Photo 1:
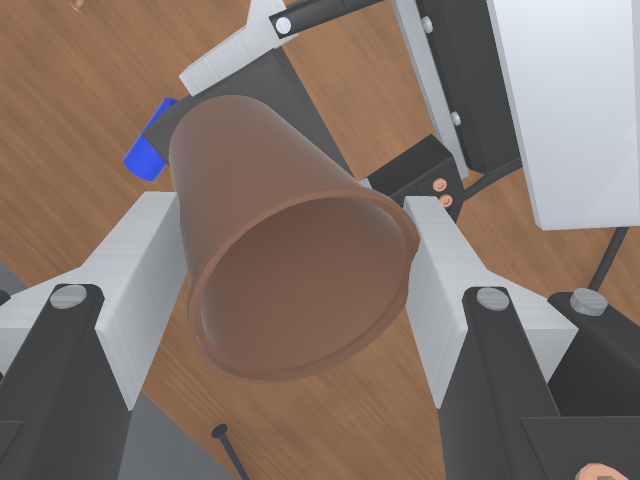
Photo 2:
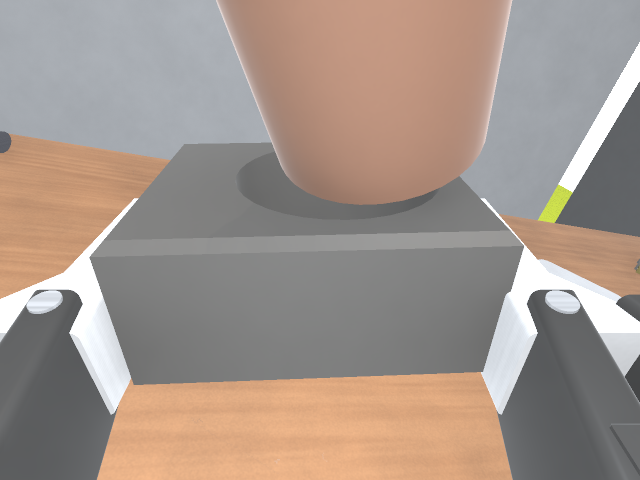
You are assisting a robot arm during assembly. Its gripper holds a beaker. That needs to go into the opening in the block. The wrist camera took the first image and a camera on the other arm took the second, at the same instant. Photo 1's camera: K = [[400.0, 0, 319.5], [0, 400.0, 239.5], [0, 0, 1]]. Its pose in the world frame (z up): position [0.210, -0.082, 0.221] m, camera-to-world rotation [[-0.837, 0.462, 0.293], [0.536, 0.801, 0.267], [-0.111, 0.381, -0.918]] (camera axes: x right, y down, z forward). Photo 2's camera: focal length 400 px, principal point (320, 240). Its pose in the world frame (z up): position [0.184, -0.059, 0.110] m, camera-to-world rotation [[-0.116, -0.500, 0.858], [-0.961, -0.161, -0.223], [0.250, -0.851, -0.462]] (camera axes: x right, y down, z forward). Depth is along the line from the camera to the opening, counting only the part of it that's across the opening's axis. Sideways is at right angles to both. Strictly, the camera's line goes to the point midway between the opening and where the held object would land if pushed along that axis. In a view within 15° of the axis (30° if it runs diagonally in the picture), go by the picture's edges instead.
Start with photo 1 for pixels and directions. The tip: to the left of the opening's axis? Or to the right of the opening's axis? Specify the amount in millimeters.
left, 5 mm
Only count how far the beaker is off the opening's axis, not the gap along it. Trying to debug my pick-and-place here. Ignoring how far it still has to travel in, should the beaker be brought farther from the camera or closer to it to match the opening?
Farther
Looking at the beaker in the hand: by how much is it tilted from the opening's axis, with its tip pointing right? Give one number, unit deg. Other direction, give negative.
-20
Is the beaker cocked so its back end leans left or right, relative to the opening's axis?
right
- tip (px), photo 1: (233, 157)
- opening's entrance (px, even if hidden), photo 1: (247, 166)
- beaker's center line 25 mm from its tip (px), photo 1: (254, 193)
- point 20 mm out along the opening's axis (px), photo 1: (239, 193)
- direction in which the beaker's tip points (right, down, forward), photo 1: [-0.39, -0.55, 0.74]
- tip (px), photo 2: (377, 132)
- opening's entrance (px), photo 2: (337, 173)
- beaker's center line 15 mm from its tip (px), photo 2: (369, 56)
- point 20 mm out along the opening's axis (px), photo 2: (339, 69)
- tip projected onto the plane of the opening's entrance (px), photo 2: (374, 175)
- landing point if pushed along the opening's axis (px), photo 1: (237, 146)
